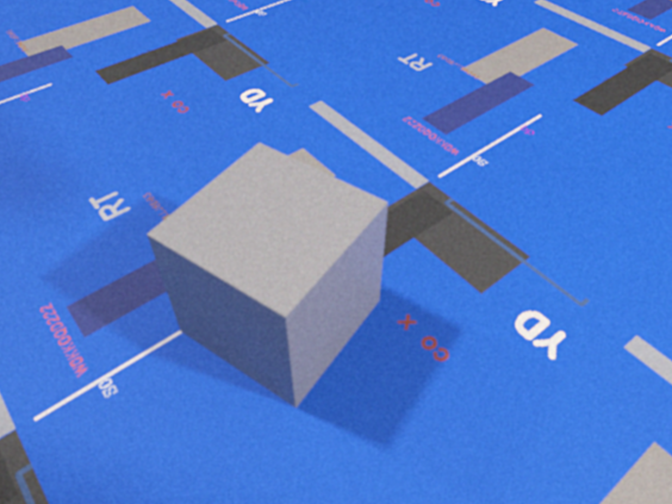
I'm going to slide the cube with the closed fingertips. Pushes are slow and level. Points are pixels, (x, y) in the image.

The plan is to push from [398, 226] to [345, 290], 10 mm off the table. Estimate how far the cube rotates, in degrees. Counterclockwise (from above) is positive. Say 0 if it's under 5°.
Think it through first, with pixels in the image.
In the image, it goes mostly down.
The center of mass is at [276, 271]. Projected to the push's height, it's at [279, 296].
The push's line passes right of the center of mass.
Pushing down, right of the center of mass, turns it clockwise.
Answer: -40
